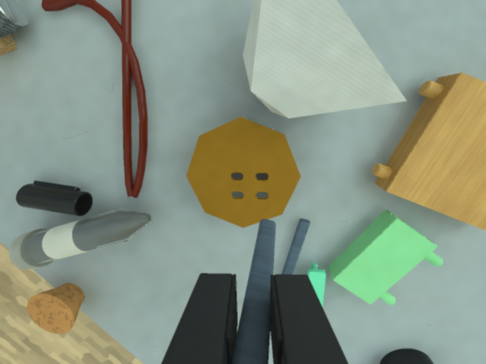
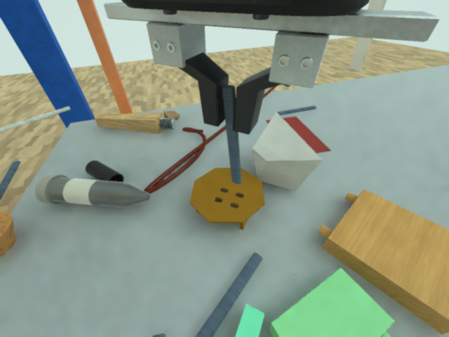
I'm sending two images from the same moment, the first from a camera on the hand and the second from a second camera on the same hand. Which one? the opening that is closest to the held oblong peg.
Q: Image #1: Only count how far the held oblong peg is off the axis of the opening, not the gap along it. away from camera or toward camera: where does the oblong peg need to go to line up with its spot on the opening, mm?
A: toward camera, 2.1 mm
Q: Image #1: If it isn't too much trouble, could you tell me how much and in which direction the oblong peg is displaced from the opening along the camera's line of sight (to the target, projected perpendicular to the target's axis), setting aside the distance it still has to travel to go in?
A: 2.1 mm away from the camera
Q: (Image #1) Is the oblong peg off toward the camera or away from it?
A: away
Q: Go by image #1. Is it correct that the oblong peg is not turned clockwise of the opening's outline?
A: No
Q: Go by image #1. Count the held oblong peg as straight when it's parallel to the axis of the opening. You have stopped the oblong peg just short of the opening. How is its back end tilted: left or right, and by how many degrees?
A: Left, 4.3°
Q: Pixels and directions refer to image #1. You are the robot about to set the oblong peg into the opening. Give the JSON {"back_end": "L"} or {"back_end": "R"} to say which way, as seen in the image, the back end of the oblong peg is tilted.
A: {"back_end": "L"}
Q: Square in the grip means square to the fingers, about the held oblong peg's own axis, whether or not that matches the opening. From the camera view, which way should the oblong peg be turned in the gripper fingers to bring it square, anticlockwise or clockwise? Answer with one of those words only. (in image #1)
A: anticlockwise
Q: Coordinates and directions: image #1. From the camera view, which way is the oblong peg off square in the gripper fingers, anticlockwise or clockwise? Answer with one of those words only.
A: clockwise
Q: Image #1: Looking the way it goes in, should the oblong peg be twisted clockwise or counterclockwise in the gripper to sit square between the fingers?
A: It should be twisted counterclockwise in the gripper.
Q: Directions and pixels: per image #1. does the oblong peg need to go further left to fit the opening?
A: yes
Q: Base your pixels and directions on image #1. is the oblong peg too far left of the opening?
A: no
